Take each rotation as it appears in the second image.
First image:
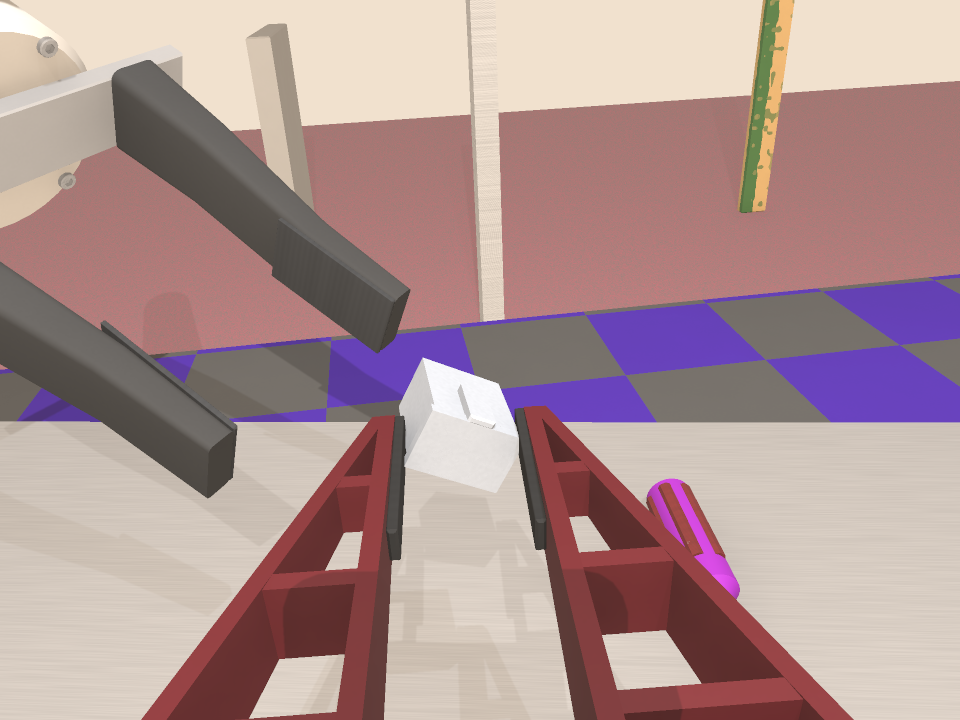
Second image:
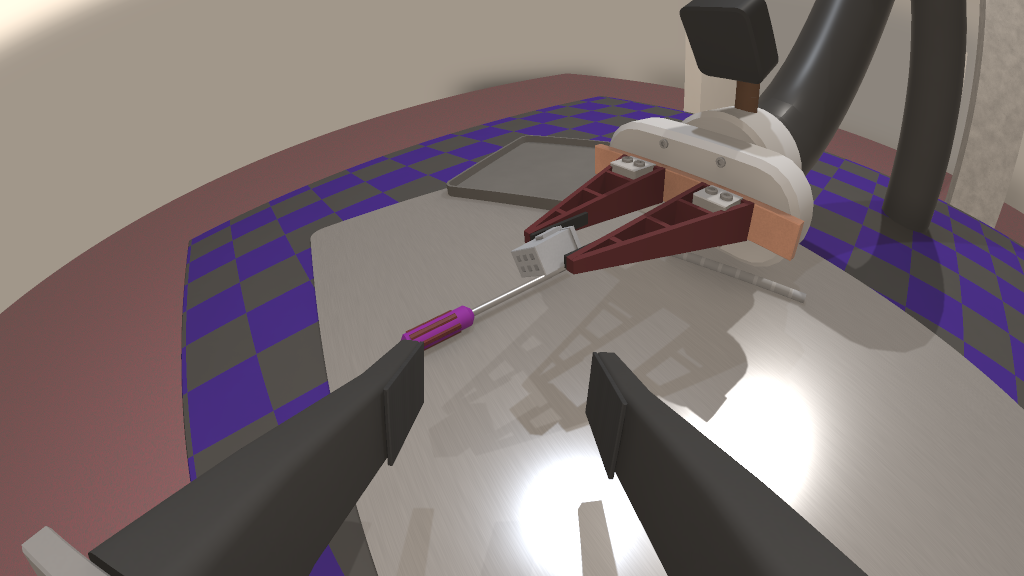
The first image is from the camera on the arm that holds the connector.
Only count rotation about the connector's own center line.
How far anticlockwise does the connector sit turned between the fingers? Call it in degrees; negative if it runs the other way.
28
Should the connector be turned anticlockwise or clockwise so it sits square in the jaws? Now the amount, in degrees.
clockwise, 28°
